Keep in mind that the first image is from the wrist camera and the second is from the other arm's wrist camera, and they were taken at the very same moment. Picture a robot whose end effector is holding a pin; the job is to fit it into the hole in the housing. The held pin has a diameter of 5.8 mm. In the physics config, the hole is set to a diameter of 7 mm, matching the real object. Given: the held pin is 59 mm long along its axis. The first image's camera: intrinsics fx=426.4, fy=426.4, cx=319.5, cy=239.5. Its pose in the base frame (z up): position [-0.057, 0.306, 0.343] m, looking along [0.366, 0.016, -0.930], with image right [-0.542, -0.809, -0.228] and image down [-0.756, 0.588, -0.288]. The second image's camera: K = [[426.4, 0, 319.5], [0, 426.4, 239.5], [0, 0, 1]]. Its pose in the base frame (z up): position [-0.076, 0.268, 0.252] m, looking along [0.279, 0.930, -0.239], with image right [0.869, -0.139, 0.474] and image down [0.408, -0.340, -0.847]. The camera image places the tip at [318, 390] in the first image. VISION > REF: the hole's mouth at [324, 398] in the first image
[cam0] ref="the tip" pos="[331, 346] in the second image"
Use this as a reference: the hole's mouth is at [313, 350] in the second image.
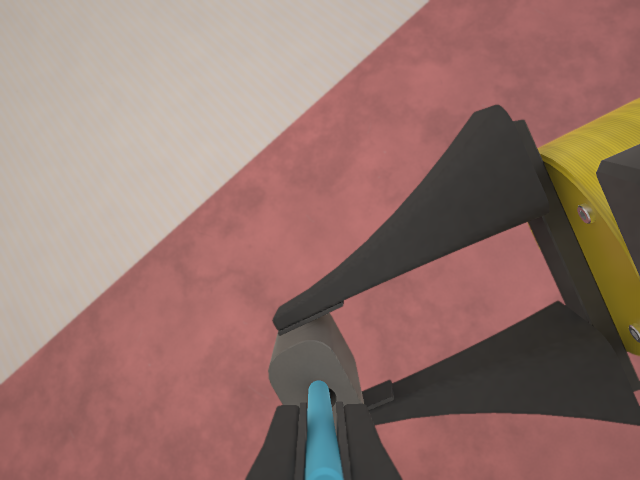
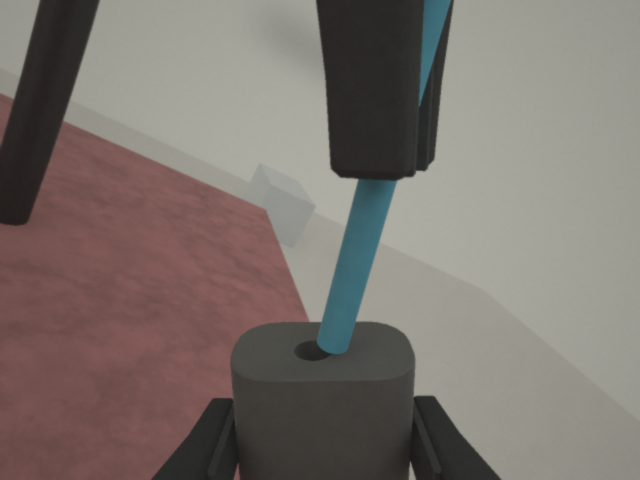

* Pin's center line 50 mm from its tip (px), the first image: [323, 463]
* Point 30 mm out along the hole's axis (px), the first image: [326, 470]
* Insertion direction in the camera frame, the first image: [-0.01, -0.15, 0.99]
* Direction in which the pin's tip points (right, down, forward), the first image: [-0.02, 0.11, 0.99]
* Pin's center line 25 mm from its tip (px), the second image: [366, 221]
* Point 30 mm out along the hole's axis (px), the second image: [310, 186]
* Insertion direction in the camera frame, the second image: [0.01, 0.96, 0.28]
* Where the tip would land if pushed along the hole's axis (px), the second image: [331, 349]
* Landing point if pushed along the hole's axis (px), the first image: [318, 389]
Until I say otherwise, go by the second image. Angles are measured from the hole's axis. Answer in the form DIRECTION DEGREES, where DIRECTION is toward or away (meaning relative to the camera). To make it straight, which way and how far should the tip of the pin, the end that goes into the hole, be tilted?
toward 7.8
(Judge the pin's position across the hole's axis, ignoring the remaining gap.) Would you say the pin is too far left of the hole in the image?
No
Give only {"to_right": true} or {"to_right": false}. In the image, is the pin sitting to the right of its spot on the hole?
{"to_right": true}
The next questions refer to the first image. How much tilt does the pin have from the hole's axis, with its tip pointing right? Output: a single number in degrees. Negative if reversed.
-1.0
